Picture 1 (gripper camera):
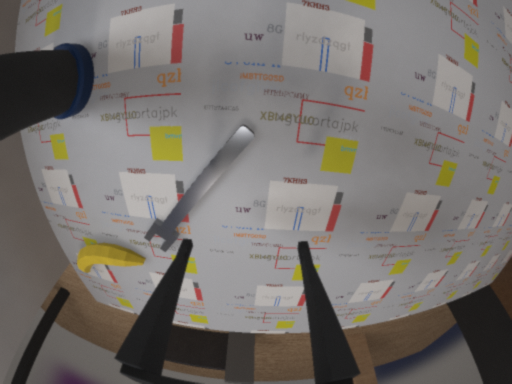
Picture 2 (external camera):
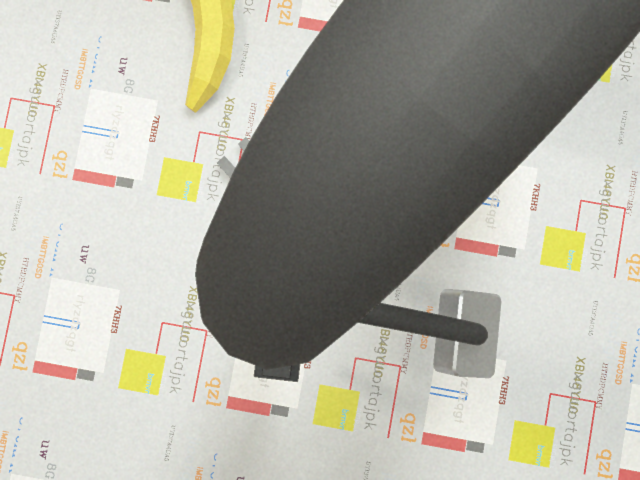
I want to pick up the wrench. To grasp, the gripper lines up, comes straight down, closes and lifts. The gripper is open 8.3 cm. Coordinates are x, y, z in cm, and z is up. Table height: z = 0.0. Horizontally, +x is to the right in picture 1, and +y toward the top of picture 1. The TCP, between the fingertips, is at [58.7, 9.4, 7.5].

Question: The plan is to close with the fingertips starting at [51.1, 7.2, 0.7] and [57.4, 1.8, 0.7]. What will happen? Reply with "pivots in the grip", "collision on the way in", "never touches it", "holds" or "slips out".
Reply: collision on the way in
